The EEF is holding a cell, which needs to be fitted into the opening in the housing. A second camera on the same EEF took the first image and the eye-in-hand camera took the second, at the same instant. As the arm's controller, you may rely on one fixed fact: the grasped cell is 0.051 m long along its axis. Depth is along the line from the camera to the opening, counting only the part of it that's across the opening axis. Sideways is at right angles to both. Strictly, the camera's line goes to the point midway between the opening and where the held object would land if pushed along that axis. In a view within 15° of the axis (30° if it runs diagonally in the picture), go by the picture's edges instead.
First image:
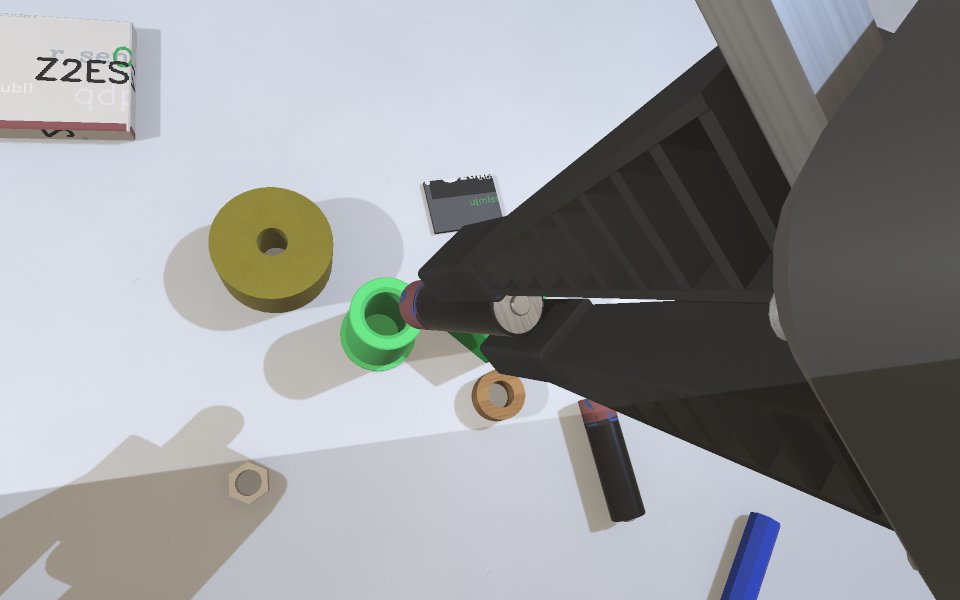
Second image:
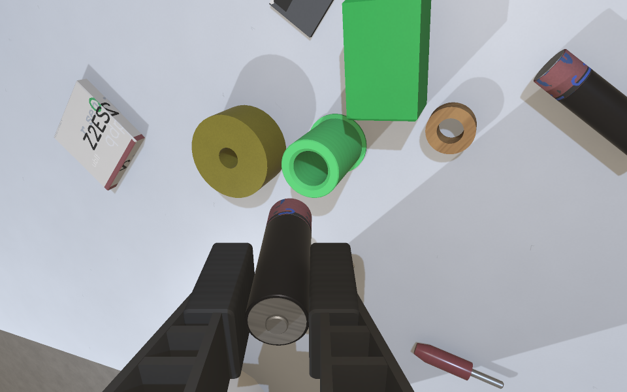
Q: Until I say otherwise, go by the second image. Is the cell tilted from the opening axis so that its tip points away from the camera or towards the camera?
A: away
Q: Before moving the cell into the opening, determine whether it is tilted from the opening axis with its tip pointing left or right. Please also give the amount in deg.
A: left, 15°
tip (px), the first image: (421, 304)
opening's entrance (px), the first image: (387, 312)
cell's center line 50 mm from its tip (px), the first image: (518, 304)
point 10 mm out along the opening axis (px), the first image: (390, 305)
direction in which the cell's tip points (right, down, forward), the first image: [-0.51, 0.00, 0.86]
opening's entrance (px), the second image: (309, 169)
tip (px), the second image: (290, 217)
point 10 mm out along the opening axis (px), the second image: (299, 178)
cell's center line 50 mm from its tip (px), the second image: (277, 322)
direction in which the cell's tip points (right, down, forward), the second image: [0.00, -0.42, 0.91]
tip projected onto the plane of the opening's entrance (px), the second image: (329, 175)
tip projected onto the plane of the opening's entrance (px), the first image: (404, 332)
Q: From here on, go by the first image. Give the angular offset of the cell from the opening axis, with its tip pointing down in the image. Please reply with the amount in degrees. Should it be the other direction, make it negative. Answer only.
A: -13
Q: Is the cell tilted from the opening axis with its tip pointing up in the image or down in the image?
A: up
